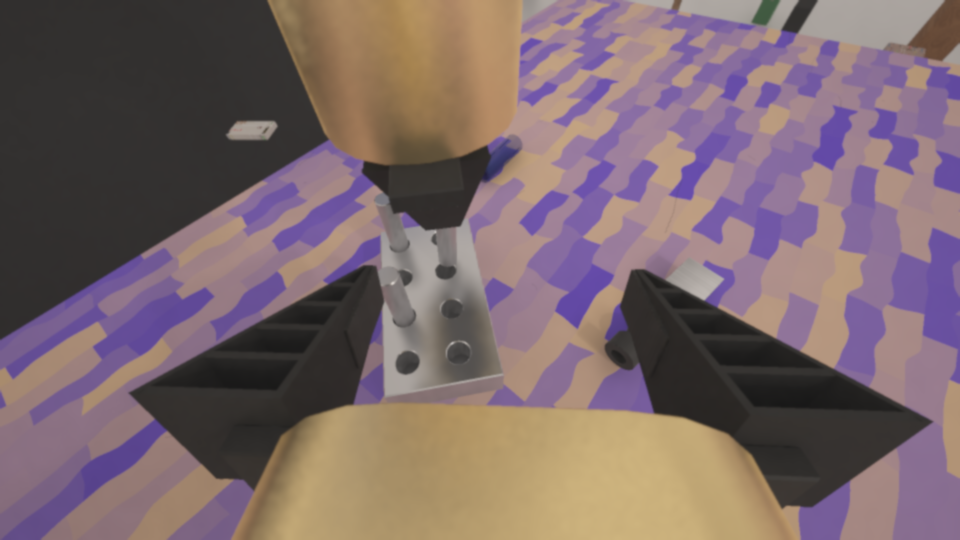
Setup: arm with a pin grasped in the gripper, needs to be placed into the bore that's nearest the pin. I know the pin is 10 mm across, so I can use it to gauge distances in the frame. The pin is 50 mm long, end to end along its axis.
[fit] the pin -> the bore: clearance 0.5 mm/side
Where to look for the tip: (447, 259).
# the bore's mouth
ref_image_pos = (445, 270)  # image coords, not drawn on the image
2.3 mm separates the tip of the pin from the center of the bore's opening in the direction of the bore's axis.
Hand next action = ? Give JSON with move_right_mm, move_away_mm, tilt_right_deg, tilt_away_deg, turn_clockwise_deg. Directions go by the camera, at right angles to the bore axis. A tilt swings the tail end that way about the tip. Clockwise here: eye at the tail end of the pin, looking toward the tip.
{"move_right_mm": -2.1, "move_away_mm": -5.1, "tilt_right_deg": -4, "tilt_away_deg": 0, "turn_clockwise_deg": 0}
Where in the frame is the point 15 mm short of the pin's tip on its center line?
(446, 241)
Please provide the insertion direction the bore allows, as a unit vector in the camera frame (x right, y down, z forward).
[0.05, 0.59, 0.81]
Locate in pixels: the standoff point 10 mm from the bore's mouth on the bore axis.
(443, 259)
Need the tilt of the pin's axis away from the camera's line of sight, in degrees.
38
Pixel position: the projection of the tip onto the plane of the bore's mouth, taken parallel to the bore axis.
(448, 262)
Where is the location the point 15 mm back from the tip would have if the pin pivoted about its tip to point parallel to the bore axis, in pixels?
(444, 241)
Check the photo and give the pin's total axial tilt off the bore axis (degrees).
4
